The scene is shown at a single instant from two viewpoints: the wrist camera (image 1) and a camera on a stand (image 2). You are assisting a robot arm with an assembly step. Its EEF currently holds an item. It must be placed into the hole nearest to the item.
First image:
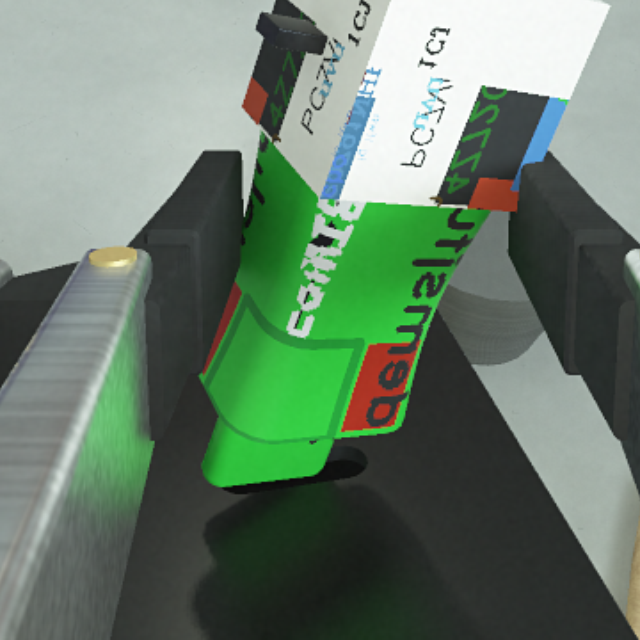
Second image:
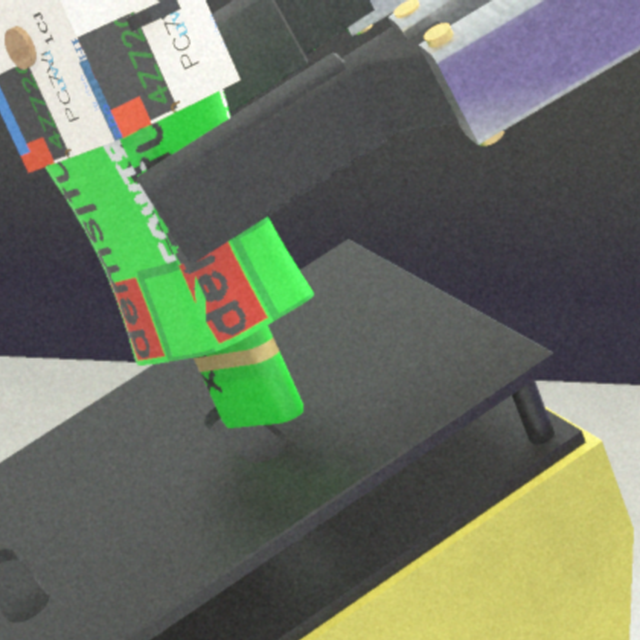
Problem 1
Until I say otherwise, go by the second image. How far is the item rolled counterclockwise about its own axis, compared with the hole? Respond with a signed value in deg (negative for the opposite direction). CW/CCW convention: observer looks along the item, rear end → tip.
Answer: 17

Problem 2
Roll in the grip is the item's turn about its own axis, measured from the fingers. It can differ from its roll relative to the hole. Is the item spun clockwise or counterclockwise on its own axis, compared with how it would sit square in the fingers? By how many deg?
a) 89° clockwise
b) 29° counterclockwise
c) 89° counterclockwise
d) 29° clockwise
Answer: b

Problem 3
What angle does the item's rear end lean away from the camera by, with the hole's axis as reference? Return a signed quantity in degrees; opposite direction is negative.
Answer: 20

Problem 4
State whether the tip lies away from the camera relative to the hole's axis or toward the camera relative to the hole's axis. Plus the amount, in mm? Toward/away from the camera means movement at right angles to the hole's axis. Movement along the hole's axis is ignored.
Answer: 4.7 mm toward

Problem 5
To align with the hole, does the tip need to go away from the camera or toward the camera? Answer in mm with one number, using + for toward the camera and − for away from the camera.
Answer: -4.7
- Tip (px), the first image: (263,469)
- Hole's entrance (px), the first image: (293,469)
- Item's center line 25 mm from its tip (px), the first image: (308,348)
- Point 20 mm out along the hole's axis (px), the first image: (290,368)
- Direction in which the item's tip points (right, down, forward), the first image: [-0.32, 0.90, 0.30]
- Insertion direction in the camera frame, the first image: [0.01, 0.96, 0.29]
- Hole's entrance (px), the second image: (244,430)
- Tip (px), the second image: (264,419)
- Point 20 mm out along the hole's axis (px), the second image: (204,348)
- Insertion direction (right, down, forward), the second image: [0.38, 0.78, 0.49]
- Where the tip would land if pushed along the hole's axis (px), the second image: (271,432)
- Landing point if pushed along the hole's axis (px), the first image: (263,485)

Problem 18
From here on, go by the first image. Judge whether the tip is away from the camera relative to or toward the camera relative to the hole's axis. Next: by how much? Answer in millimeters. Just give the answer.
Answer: 3.6 mm toward

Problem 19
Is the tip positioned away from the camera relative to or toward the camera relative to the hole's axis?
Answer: Toward
